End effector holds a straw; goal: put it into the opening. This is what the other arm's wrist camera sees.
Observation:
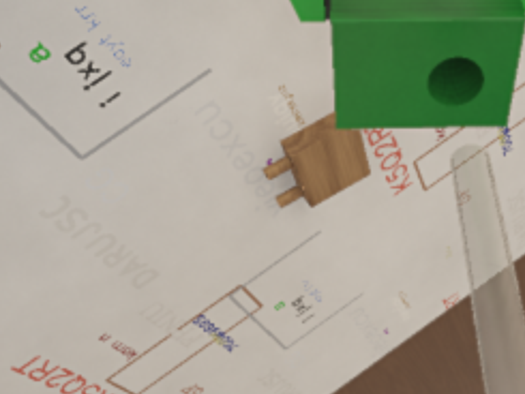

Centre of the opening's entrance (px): [455, 82]
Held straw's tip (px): [469, 160]
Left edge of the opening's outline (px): [427, 88]
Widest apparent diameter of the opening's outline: 58 px
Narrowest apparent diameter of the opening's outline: 48 px
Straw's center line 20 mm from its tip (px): [490, 270]
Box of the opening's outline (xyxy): [427, 57, 484, 105]
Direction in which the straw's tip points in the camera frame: [-0.03, -0.75, 0.66]
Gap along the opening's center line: 0.0186 m
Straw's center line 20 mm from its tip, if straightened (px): [490, 270]
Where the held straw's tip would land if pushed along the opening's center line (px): [455, 82]

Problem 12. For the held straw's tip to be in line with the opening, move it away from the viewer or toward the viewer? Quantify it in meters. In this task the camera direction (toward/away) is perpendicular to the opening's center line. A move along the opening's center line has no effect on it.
0.0000 m

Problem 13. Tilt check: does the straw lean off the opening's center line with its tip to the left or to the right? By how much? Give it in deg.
0.0 deg
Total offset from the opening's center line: 0.0000 m
